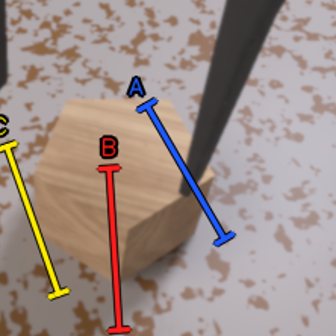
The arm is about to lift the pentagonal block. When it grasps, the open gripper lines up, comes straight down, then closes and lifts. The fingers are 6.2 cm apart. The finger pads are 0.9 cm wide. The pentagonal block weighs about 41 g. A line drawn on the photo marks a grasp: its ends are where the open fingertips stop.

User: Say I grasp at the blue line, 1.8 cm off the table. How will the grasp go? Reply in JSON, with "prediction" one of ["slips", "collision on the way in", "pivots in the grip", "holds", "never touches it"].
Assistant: {"prediction": "holds"}
